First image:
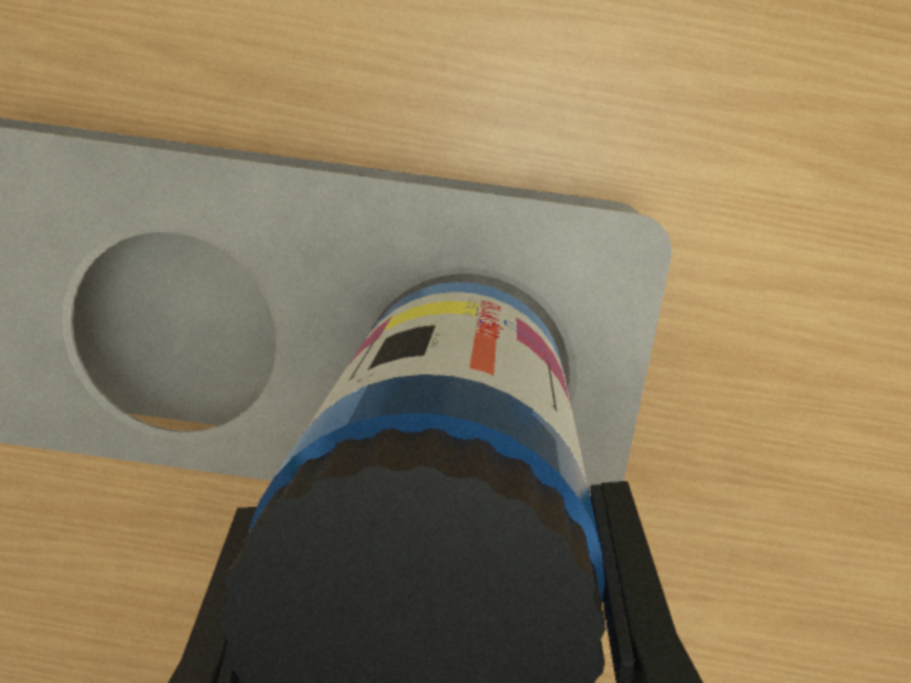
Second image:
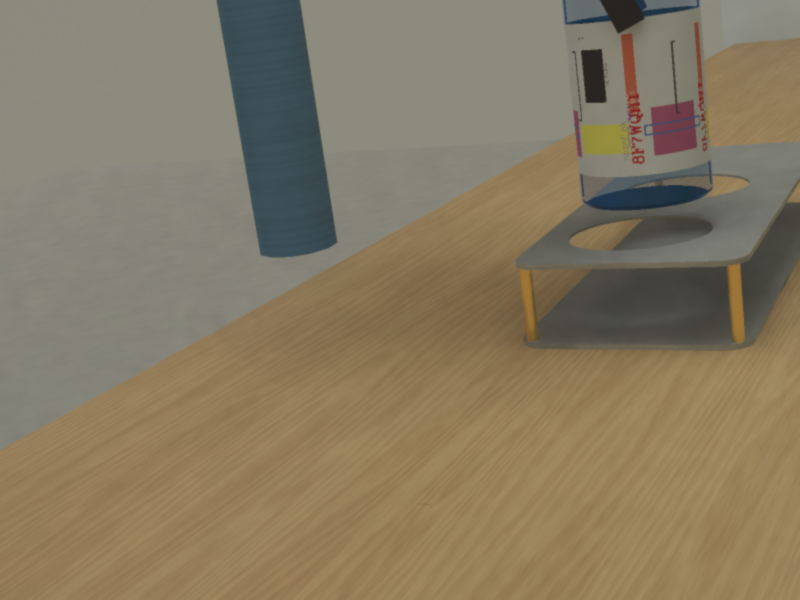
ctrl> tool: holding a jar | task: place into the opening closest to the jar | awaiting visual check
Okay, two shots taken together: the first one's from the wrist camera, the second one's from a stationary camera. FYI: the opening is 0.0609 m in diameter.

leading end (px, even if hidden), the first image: (461, 379)
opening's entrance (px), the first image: (464, 377)
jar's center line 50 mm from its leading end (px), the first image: (445, 459)
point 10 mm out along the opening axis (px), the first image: (463, 389)
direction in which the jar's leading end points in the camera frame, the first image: [0.07, -0.28, 0.96]
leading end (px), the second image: (647, 197)
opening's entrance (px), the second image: (639, 230)
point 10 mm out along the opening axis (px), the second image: (637, 207)
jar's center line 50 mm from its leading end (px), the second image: (637, 78)
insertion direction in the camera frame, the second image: [0.14, 0.95, 0.27]
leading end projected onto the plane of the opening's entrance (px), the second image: (649, 229)
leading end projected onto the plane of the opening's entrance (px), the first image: (462, 363)
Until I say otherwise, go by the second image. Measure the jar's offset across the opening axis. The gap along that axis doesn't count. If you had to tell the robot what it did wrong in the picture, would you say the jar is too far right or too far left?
I'd say it's too far right.
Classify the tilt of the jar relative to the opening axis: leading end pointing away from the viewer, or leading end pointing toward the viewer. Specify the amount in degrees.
toward, 1 degree
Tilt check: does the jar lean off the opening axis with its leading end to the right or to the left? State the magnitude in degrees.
0 degrees
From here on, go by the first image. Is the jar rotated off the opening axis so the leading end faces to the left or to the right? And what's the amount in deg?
right, 1 degree
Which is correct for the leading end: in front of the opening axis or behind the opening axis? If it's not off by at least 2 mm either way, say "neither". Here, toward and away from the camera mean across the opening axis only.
in front
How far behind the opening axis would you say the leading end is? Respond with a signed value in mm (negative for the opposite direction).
-4.1
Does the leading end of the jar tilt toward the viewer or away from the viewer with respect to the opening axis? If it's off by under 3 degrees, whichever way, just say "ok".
ok
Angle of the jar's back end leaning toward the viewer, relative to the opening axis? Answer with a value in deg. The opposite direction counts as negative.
0
